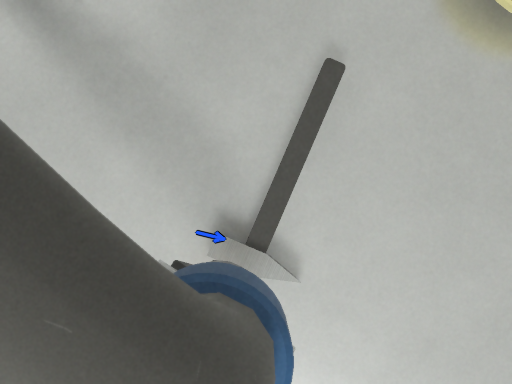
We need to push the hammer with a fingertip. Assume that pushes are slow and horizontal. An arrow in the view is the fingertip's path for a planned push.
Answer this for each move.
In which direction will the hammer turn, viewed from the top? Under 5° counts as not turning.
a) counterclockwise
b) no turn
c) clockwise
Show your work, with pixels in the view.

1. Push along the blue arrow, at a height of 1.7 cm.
Center of mass: [253, 245]
Path: [197, 232] to [223, 238]
The line of the push goes through the center of mass.
That leaves almost no lever to turn it.
Answer: b
